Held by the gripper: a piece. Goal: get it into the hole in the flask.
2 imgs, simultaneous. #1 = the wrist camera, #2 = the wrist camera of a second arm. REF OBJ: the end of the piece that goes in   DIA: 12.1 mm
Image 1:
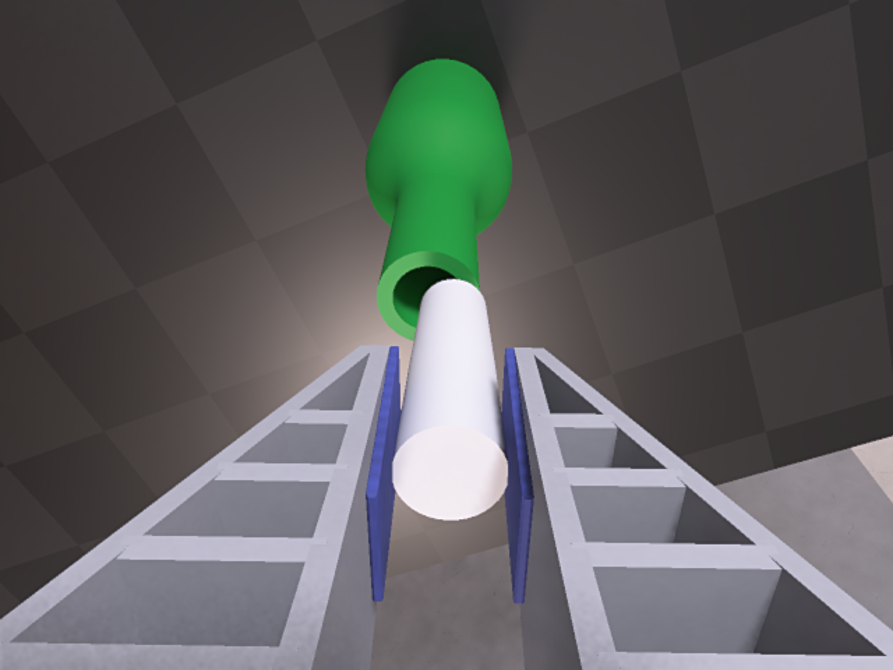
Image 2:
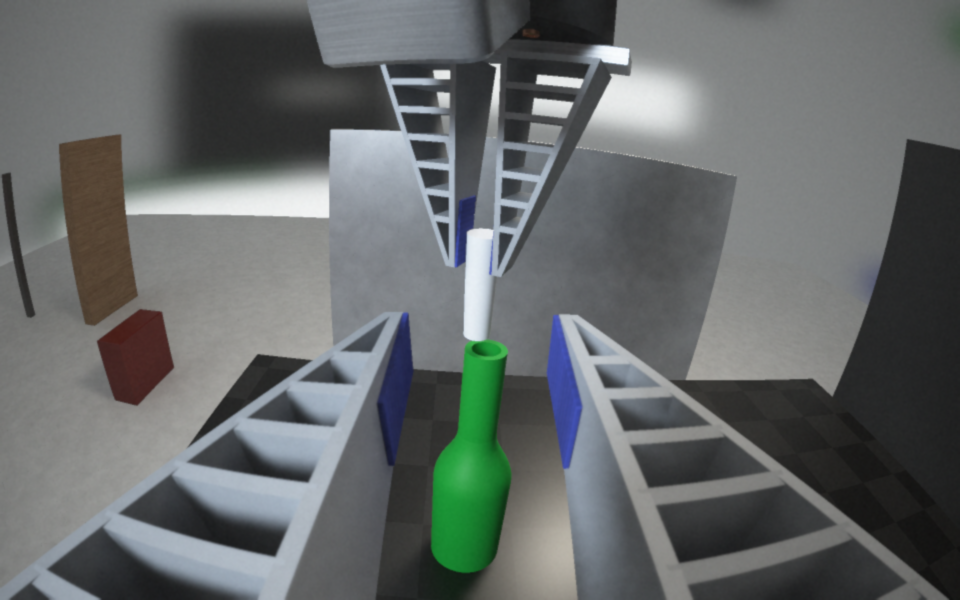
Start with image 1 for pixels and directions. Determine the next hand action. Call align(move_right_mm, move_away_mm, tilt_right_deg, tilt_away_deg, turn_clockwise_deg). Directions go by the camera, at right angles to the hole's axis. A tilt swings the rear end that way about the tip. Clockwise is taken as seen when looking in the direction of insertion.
align(-4.3, 1.6, 0, 3, 0)
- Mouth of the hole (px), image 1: (428, 298)
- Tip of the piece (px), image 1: (453, 309)
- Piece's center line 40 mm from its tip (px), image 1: (450, 458)
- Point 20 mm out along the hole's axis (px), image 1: (423, 360)
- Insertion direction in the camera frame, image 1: [0.01, -0.49, 0.87]
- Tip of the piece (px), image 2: (476, 334)
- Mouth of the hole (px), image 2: (486, 349)
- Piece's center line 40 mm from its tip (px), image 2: (483, 241)
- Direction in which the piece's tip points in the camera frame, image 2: [-0.07, 0.90, 0.42]
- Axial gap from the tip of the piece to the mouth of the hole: 7 mm
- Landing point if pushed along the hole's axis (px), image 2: (475, 348)
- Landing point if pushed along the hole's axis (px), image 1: (453, 292)
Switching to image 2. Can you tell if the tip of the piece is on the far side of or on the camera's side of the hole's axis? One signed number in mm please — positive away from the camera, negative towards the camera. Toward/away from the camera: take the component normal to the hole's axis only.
0
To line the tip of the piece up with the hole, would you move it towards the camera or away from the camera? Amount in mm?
0 mm
